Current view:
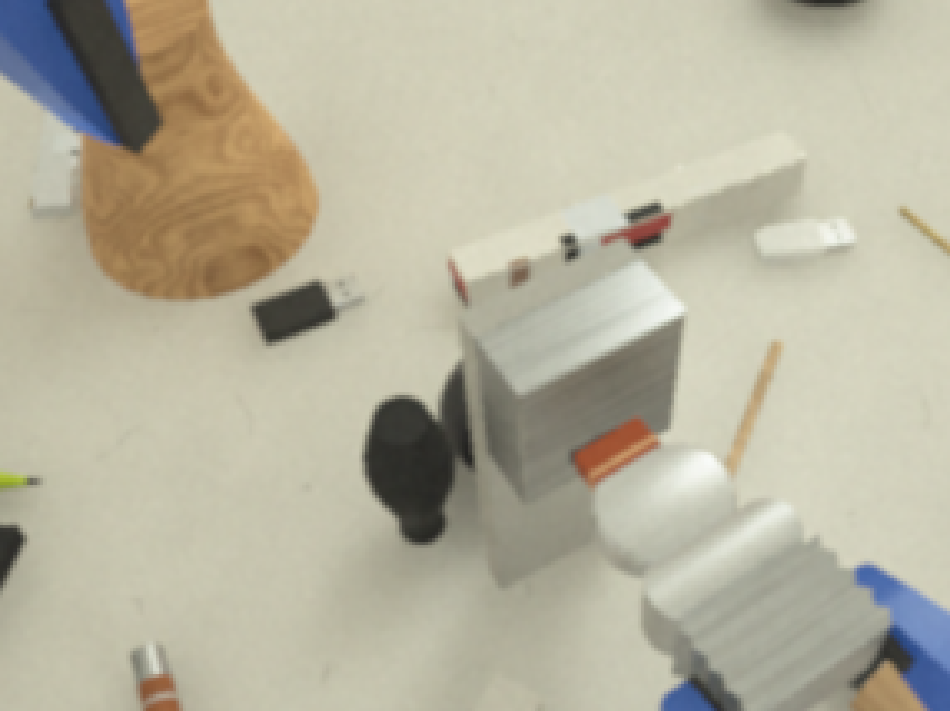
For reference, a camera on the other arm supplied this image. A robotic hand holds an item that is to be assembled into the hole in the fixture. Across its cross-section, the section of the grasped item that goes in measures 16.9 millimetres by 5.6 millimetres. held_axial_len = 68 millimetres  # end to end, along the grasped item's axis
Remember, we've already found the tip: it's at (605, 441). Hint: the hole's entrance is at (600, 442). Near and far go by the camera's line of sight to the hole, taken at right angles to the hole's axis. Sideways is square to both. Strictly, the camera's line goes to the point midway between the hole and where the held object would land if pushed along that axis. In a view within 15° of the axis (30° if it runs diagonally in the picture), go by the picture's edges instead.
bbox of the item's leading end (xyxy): [574, 416, 635, 466]
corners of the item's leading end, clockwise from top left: (574, 453), (635, 416), (635, 430), (575, 466)
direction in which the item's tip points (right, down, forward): [-0.54, -0.69, 0.48]
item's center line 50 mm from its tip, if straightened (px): (745, 623)
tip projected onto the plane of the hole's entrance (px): (569, 394)
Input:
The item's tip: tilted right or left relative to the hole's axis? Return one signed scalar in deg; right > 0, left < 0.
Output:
-2
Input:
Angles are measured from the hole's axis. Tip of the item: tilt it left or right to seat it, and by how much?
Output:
Right by 2°
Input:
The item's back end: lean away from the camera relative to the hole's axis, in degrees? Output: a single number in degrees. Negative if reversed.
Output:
2
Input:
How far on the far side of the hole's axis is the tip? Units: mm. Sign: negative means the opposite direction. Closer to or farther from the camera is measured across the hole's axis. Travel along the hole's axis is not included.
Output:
-28.0
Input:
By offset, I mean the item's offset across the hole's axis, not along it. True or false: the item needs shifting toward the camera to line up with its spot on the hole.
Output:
False
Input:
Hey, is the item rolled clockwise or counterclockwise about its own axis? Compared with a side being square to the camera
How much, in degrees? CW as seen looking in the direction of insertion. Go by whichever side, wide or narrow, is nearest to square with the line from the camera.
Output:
clockwise, 20°
